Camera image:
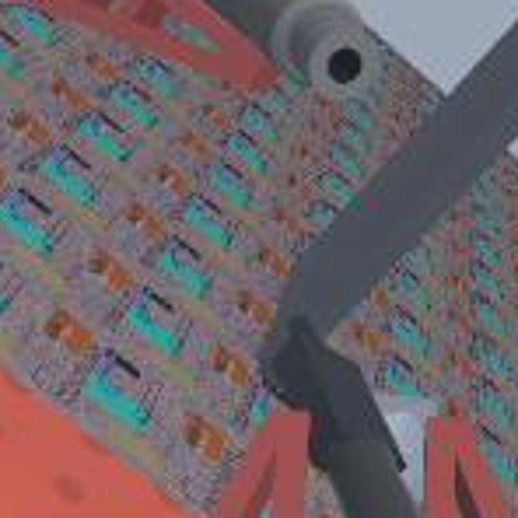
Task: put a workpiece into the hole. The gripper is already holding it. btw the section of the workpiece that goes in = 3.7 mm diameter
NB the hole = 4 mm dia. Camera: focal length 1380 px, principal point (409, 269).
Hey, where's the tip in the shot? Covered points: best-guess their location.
(300, 329)
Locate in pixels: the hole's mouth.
(344, 65)
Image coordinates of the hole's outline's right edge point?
(362, 63)
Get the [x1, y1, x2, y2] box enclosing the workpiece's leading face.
[282, 313, 317, 344]
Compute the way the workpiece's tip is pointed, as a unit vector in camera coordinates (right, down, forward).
[-0.28, -0.46, 0.84]
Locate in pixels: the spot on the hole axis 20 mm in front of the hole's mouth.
(417, 135)
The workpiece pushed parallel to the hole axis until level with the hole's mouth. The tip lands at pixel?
(262, 271)
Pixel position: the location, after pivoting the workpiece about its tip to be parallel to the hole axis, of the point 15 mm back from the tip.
(350, 406)
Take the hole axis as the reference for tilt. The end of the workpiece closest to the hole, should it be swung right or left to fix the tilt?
It should be swung left.
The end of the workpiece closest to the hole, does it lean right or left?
It leans right.
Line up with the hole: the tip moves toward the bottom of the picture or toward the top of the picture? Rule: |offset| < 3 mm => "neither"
up
